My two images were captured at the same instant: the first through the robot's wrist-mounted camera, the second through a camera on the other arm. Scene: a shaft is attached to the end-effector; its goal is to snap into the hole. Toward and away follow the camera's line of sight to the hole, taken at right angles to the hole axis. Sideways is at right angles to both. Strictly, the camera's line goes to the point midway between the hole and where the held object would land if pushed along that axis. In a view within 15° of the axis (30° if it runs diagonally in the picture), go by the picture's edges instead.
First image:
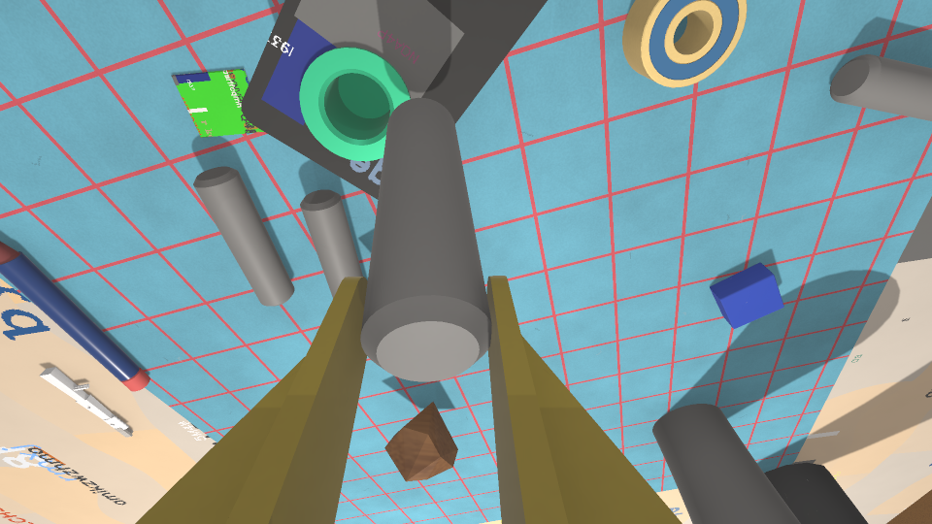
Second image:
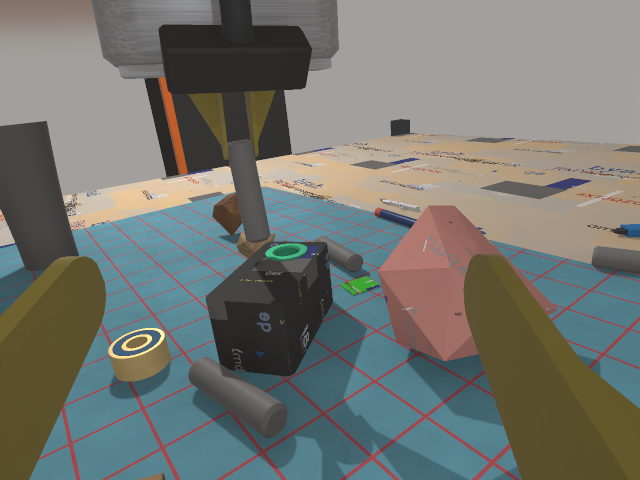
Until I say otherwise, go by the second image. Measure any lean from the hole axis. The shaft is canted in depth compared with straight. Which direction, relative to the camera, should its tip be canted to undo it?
Away from the camera
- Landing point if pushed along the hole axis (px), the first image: (422, 115)
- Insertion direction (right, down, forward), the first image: [-0.06, -0.60, 0.80]
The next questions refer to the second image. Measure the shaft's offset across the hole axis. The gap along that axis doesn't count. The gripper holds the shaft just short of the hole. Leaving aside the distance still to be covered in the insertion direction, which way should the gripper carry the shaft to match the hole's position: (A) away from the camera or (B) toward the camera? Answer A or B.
A
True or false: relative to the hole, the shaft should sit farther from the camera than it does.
True
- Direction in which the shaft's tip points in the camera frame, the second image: [0.16, 0.95, 0.27]
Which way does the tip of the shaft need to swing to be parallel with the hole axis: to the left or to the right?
Left
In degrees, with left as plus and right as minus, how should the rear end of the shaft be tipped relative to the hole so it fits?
-3°
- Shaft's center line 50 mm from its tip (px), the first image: (426, 271)
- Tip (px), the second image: (258, 239)
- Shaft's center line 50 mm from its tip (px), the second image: (243, 163)
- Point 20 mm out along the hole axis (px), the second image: (282, 222)
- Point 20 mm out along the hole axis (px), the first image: (342, 135)
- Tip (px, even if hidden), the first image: (421, 129)
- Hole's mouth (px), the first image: (356, 109)
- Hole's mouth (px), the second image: (286, 250)
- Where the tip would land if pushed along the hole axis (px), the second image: (261, 255)
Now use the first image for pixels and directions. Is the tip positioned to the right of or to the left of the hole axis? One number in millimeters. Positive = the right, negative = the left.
16
